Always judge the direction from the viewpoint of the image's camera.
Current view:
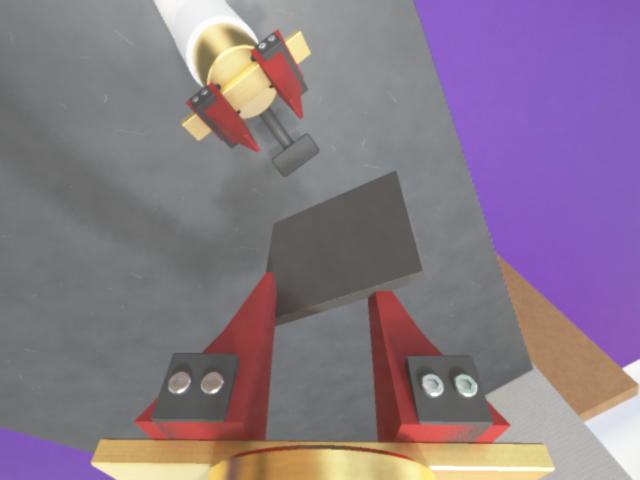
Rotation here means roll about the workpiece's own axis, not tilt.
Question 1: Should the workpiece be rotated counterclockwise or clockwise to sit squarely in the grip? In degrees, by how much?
29.0° clockwise
